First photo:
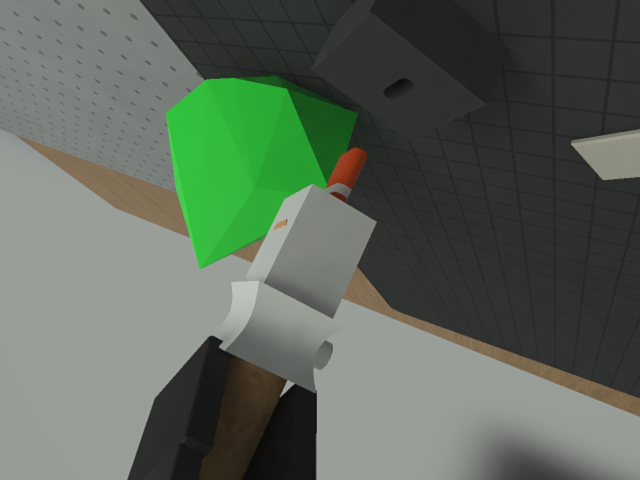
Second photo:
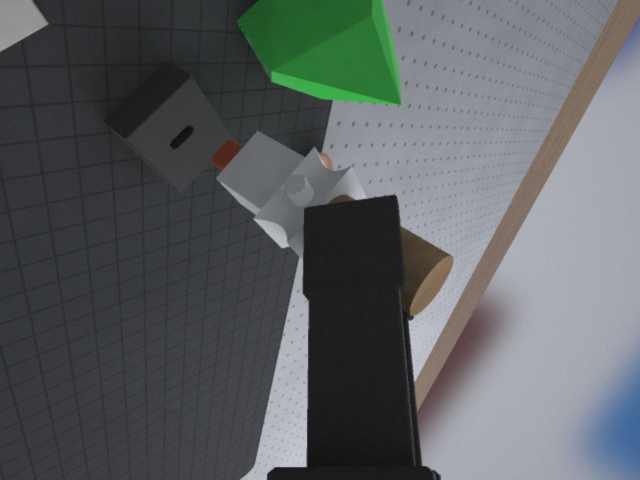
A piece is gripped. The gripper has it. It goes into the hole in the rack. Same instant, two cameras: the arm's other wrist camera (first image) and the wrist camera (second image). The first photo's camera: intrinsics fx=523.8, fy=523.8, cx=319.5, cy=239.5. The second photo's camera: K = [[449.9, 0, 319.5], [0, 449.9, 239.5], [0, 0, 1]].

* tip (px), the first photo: (354, 155)
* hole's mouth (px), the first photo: (398, 89)
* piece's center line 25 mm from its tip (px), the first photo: (307, 251)
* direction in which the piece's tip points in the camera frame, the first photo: [0.42, -0.88, 0.24]
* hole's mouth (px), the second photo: (182, 137)
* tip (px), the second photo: (222, 151)
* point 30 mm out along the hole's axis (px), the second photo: (233, 173)
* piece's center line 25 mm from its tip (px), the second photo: (270, 182)
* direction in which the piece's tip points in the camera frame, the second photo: [-0.71, -0.48, 0.52]
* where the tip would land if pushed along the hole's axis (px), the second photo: (192, 131)
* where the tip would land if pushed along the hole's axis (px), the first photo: (385, 92)
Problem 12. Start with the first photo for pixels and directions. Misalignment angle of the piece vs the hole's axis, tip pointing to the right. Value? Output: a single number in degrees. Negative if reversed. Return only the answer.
-1
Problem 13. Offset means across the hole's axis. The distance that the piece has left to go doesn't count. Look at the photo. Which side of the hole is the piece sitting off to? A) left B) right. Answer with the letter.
A
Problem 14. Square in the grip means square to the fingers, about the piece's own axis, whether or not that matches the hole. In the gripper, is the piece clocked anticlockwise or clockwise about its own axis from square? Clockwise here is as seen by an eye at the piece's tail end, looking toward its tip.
anticlockwise
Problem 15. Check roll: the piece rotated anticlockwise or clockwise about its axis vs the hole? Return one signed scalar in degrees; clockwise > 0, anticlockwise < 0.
-3
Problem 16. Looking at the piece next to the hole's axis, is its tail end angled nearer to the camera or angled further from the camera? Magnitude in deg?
1° further
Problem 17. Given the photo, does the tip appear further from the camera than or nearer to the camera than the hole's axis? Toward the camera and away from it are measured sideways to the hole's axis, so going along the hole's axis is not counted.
further
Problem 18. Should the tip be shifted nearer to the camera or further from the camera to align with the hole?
nearer
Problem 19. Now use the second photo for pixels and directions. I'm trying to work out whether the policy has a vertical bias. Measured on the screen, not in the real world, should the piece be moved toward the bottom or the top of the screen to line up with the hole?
Bottom
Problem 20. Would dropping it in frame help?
Yes
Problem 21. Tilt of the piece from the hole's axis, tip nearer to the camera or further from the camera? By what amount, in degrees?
1° further
